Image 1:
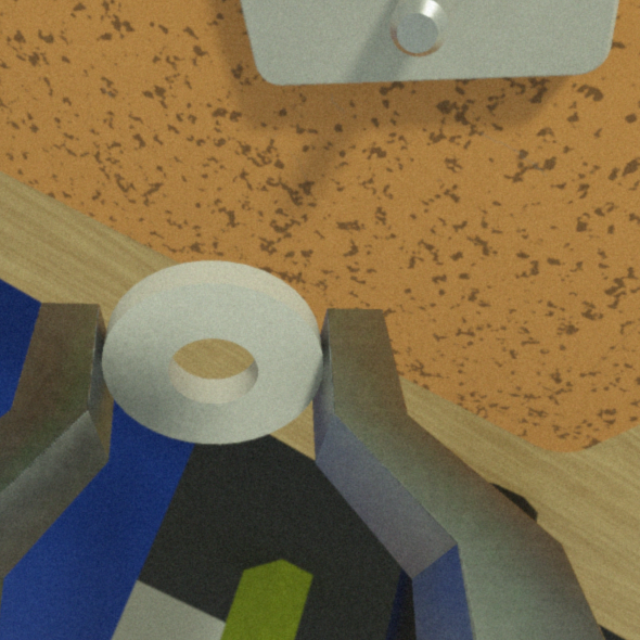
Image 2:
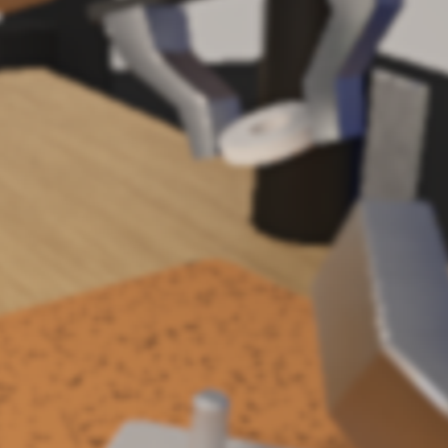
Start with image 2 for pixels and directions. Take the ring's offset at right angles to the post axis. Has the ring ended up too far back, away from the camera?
No

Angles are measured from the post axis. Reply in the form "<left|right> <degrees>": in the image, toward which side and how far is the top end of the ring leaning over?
left 23

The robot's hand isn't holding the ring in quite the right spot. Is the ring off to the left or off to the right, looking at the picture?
It's off to the right.
